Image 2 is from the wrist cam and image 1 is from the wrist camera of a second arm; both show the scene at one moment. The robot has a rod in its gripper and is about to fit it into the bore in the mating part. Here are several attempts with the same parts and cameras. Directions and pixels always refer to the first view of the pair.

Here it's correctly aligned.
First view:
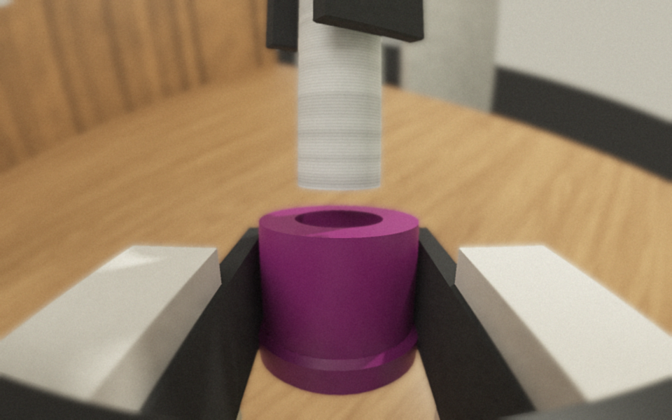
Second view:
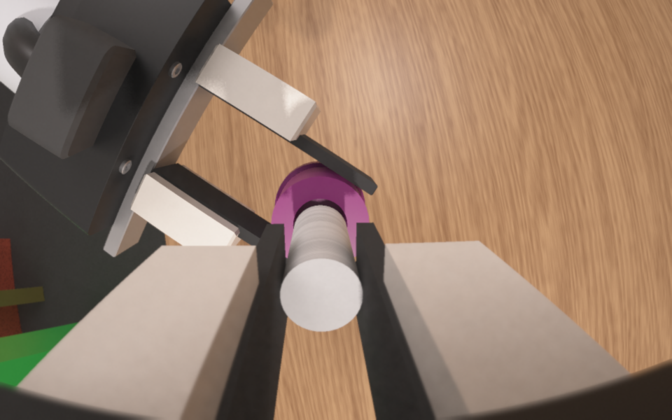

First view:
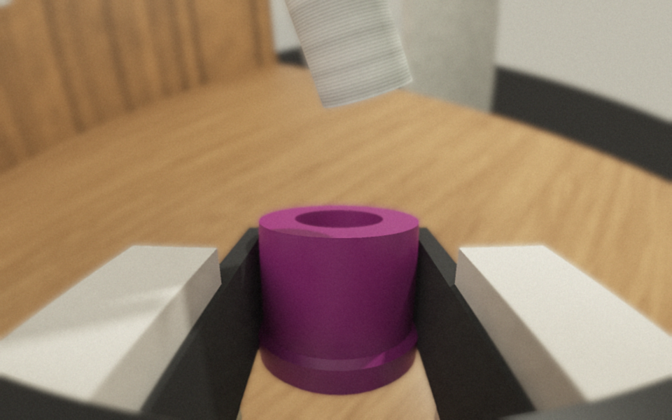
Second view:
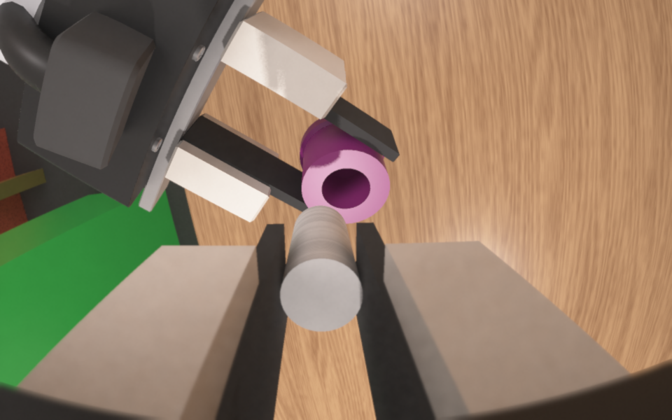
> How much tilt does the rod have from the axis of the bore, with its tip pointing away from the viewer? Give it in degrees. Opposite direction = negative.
14
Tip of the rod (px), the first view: [367, 92]
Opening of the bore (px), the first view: [338, 217]
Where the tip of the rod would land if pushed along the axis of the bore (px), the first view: [365, 227]
